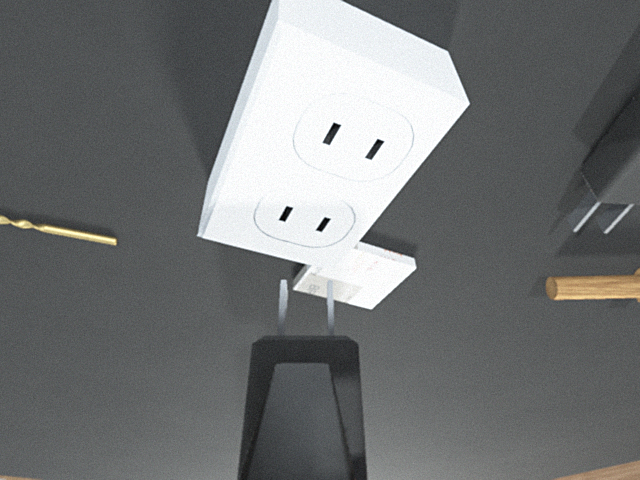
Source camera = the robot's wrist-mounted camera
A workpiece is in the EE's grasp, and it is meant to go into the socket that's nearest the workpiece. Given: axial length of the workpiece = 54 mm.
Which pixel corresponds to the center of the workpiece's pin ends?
(307, 286)

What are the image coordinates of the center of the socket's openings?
(304, 219)

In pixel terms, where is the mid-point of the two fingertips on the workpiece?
(303, 392)

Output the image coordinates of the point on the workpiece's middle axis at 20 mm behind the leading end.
(305, 351)

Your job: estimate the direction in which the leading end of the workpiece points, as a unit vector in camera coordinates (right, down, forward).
[0.00, -0.75, 0.66]

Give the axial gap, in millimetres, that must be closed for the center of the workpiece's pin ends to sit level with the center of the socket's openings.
24.4 mm

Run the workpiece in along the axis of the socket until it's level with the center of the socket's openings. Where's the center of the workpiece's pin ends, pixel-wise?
(306, 221)

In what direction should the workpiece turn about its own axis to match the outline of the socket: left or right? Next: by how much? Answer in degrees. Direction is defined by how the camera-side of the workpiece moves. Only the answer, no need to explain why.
Right, 24 degrees

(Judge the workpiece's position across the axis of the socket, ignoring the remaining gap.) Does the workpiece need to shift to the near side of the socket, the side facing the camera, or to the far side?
near

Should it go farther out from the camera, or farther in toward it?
Farther in toward the camera, 0.9 mm.

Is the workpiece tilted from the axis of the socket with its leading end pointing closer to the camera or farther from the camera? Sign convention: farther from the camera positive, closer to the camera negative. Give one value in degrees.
2

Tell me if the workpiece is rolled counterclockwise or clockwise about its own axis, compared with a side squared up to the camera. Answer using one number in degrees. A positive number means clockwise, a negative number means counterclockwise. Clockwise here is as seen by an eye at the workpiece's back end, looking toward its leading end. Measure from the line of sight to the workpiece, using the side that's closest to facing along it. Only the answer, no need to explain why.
-2

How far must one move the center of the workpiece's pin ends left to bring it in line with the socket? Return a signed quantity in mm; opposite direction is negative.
0.6
